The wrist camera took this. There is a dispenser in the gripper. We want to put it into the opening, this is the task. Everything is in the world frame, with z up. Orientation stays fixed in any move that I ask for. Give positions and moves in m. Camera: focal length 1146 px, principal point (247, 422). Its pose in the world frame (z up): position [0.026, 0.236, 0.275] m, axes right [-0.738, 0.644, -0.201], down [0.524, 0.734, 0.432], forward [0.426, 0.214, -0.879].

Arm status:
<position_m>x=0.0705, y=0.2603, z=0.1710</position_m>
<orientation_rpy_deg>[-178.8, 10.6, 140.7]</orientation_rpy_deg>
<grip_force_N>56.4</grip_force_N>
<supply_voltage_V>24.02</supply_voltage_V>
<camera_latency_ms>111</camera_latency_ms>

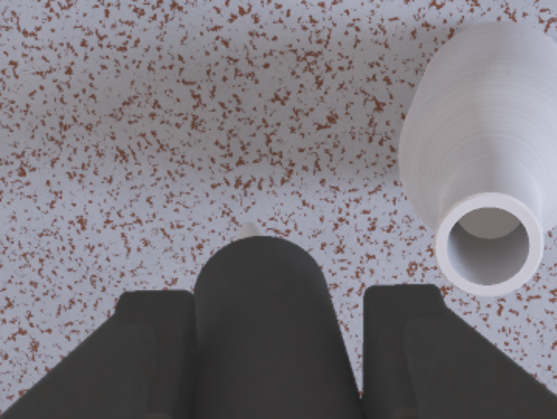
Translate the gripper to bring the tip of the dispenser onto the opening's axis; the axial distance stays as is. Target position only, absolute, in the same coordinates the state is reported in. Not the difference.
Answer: x=0.0502, y=0.2854, z=0.1710

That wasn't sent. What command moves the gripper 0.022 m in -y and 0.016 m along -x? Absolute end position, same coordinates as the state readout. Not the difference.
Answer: x=0.0545, y=0.2383, z=0.1710

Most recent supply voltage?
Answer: 24.02 V
